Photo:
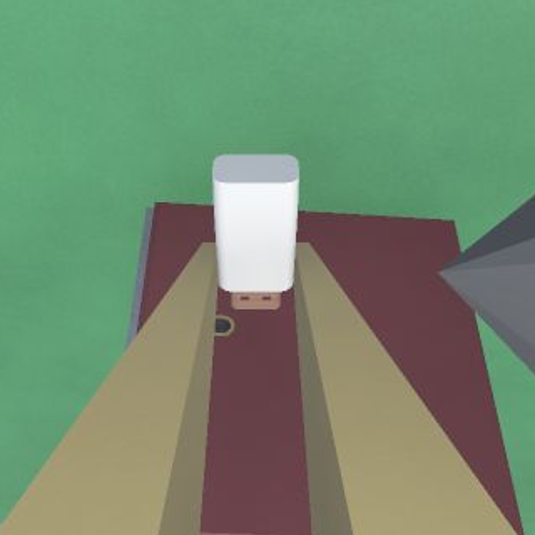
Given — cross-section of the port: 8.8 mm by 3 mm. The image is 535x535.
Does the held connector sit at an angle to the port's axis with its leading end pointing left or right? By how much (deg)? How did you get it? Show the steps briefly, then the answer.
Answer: Leading end at [255, 304]
30 mm back along its center line: [255, 172]
If it were straight, that would be at [272, 179]
The difference has a component of 16.9 px left
At about 7.16 px/mm, that's 16.9 / 7.16 = 2.4 mm
Its tail end leans asin(2.4 / 30) = 5° that way, so its leading end points right
=> right, 5°
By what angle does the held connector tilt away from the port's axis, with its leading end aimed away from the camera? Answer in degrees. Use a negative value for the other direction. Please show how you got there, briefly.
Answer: Leading end at [255, 304]
30 mm back along its center line: [255, 172]
If it were straight, that would be at [272, 179]
The difference has a component of 6.4 px away from the camera
At about 5.0 px/mm, that's 6.4 / 5.0 = 1.3 mm
Its tail end leans asin(1.3 / 30) = 2° that way, so its leading end points toward the camera
=> -2
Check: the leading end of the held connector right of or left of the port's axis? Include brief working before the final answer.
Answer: Leading end at [255, 304], port at [205, 324]
Gap along the axis ≈ 3.7 mm
Pushed straight in, it lands at [254, 316]
Its miss has a component of 47.7 px right
Scale that way ≈ 5.73 px/mm
Offset = 47.7 / 5.73 = 8.3 mm
=> right
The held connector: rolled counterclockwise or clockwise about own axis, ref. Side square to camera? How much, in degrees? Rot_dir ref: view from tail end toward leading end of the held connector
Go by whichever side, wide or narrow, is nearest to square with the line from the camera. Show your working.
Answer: Across its leading end, its midline runs from [231, 304] to [279, 304]
Square to the camera, that would run from [231, 304] to [279, 304]
So it's rolled about 0°
=> 0°
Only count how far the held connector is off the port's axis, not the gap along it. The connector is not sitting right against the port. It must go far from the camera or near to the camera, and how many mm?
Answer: Near to the camera, by 2.5 mm.
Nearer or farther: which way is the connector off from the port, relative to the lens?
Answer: Farther
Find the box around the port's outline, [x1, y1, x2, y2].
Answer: [180, 316, 230, 332]
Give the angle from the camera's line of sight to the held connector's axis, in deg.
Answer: 38°
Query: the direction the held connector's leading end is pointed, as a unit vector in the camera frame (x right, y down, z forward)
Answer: [0.00, 0.67, 0.75]
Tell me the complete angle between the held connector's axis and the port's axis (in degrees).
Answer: 5°
